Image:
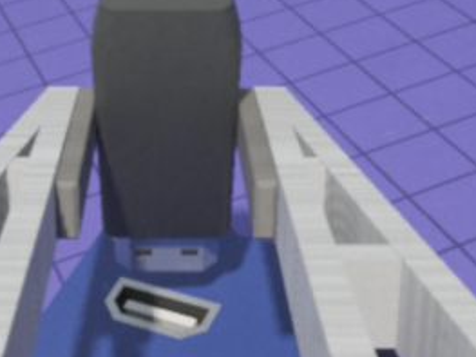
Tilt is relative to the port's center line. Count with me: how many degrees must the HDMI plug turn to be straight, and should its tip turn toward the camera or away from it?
7 degrees, toward the camera.

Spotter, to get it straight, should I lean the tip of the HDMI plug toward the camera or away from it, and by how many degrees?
Toward the camera, 7°

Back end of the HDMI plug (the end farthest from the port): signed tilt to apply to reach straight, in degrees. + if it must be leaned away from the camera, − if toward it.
7°

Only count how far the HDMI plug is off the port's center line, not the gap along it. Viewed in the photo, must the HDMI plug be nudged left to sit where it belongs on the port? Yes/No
Yes

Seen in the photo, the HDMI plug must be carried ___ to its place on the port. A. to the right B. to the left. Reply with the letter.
B

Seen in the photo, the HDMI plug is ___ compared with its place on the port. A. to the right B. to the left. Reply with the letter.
A

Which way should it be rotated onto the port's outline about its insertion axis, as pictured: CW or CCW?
CW

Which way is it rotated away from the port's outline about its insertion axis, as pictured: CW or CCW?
CCW

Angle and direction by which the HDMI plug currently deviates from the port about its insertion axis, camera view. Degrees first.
28° counterclockwise

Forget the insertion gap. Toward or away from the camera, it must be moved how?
Toward the camera

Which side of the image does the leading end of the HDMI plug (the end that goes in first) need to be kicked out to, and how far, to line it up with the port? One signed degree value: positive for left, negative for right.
-10°

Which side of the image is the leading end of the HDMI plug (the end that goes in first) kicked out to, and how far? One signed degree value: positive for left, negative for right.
10°
